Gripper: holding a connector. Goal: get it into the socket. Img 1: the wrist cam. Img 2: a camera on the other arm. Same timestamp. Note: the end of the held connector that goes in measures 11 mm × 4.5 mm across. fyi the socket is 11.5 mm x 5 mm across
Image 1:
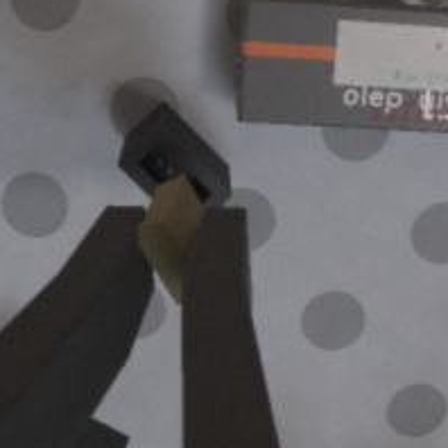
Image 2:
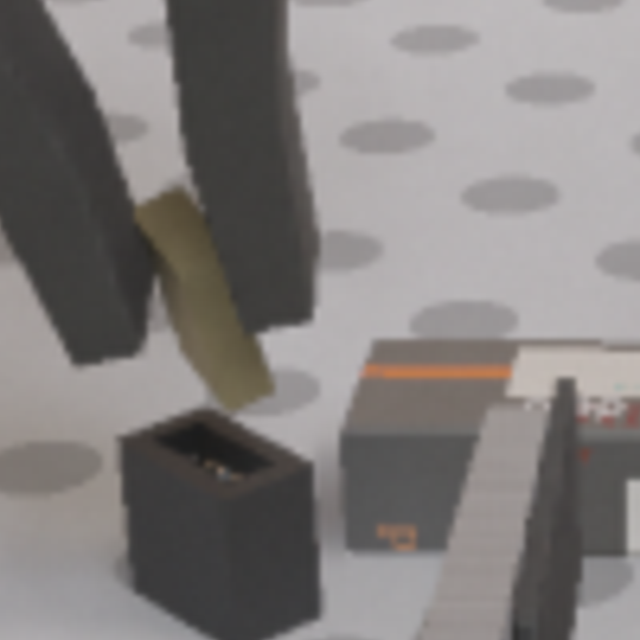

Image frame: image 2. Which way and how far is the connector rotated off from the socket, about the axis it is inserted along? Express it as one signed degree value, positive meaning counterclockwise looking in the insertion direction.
-16.1°
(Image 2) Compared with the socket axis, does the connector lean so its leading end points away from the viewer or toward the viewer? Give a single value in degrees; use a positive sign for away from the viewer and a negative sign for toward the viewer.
8.4
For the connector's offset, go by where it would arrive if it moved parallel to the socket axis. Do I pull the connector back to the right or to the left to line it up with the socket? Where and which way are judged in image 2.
left
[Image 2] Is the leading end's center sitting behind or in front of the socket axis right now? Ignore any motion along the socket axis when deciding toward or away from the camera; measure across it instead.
In front
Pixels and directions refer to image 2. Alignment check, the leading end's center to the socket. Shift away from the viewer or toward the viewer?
Away
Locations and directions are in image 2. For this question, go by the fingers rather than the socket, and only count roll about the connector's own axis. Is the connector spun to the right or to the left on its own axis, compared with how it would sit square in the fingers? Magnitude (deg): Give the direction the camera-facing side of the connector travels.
Right, 24.7°
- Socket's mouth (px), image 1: [175, 179]
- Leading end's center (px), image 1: [189, 210]
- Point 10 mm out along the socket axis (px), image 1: [173, 199]
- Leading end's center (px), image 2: [229, 375]
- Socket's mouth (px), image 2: [213, 451]
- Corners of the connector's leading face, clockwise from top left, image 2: [182, 357], [230, 336], [277, 394], [228, 416]
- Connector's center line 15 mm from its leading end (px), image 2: [179, 229]
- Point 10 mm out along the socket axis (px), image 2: [204, 346]
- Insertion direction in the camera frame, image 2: [0.00, 0.91, 0.42]
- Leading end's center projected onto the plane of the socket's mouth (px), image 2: [236, 462]
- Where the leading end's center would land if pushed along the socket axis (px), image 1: [190, 193]
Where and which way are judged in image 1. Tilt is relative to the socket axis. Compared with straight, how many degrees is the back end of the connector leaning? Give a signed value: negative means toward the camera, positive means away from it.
+10.9°
